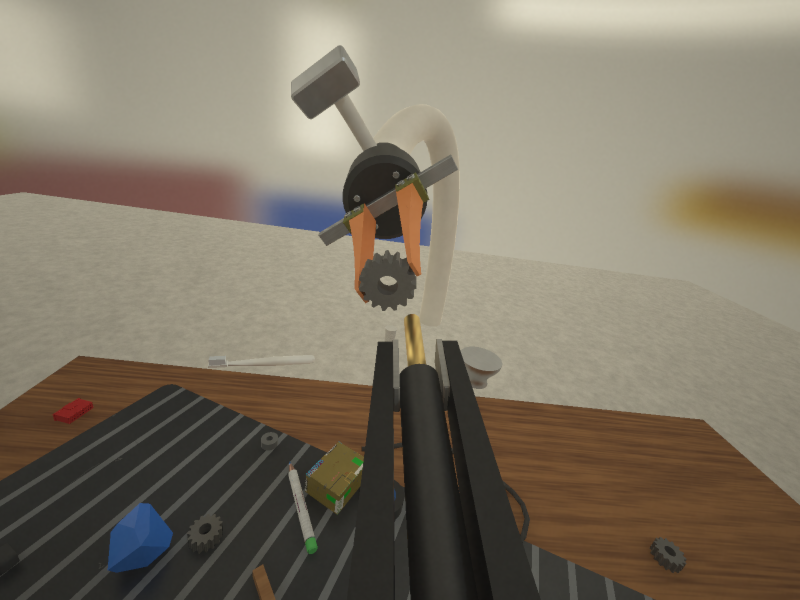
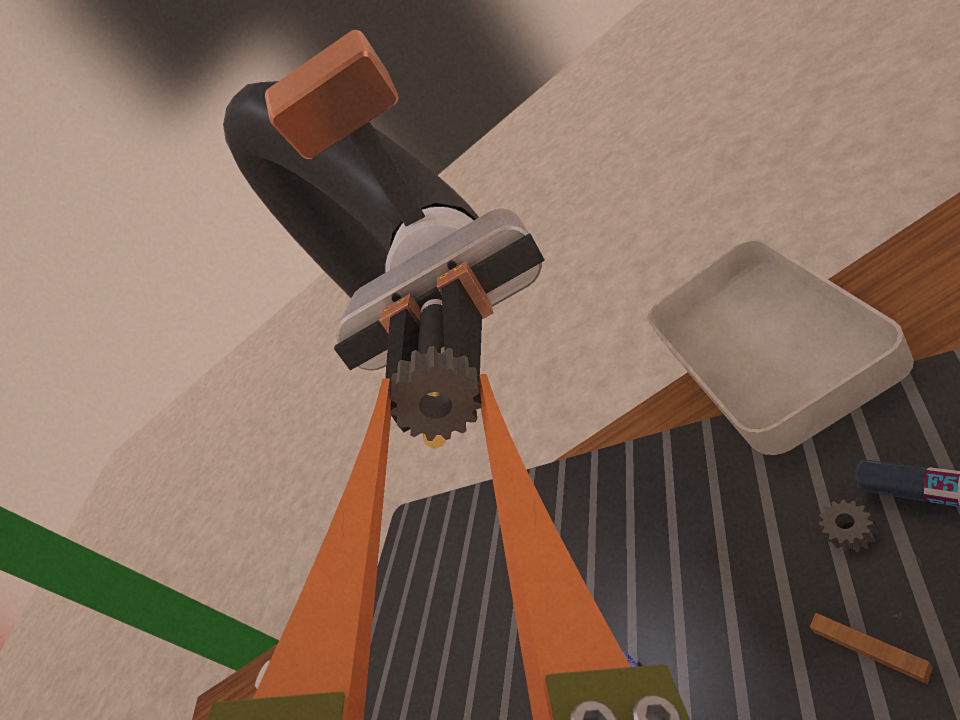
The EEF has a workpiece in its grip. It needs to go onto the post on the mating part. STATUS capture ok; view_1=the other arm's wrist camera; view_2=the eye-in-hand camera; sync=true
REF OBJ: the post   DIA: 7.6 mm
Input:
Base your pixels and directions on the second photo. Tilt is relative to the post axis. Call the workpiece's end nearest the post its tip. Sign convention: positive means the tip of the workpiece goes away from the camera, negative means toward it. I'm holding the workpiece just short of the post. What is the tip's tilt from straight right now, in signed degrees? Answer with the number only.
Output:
-9
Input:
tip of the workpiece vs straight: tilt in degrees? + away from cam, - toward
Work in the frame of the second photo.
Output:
-9°
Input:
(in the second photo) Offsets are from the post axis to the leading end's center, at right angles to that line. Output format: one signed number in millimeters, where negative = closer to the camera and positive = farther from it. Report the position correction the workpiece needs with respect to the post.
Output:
20.9
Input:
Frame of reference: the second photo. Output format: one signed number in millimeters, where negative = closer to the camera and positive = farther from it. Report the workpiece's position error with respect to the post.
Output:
-20.9
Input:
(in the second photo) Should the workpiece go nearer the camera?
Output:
No
